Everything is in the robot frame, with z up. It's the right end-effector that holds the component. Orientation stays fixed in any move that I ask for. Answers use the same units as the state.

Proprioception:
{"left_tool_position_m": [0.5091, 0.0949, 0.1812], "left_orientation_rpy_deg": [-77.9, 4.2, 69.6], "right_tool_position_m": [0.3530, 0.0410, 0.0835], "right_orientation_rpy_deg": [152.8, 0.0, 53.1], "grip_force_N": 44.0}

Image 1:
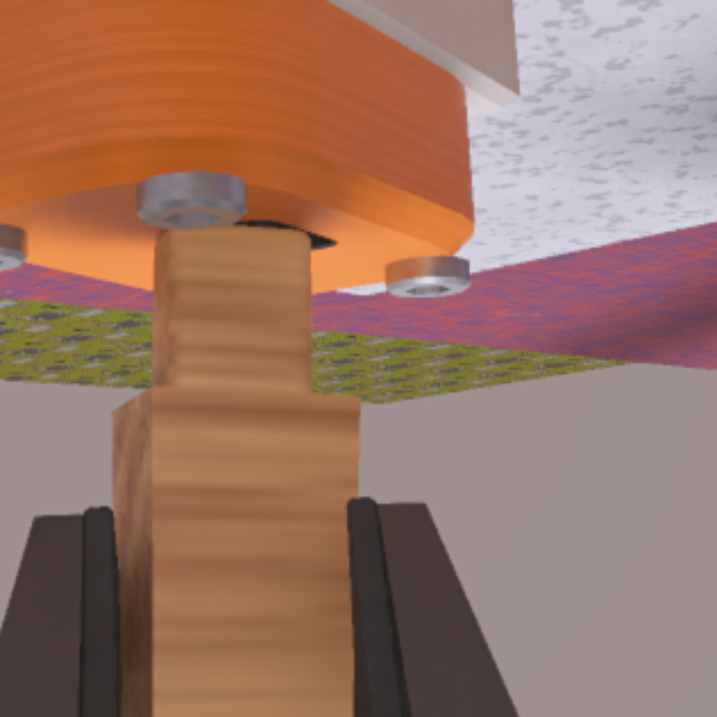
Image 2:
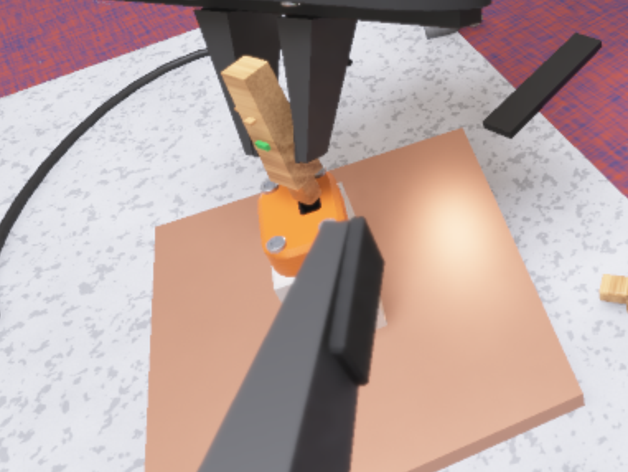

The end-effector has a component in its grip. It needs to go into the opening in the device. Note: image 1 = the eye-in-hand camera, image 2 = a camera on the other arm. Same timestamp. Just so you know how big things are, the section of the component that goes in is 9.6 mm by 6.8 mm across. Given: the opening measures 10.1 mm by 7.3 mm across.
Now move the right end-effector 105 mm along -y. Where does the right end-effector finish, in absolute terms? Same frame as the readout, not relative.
[0.3530, -0.0640, 0.0835]

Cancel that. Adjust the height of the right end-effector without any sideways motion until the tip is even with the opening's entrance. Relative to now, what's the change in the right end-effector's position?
[0.0000, 0.0000, -0.0004]
